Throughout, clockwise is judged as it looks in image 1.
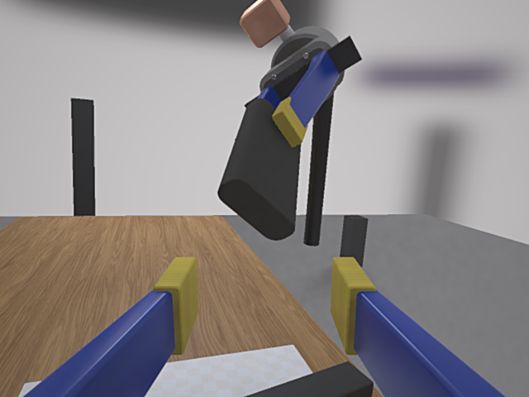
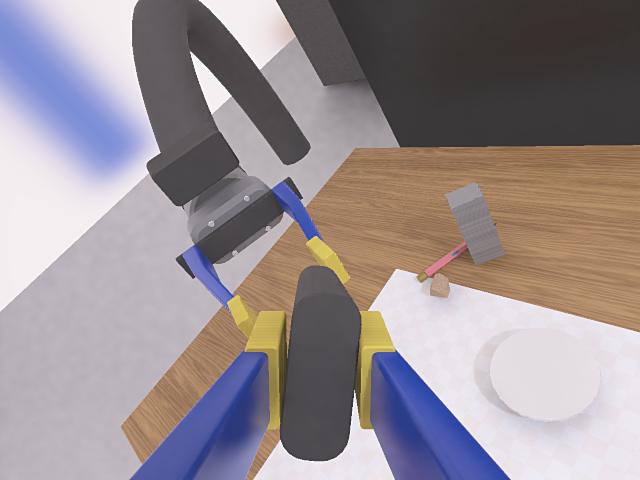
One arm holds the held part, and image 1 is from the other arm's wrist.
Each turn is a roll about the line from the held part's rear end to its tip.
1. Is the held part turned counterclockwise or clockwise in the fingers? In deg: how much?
counterclockwise, 6°
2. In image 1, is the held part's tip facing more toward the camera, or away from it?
toward
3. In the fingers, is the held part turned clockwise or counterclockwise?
counterclockwise
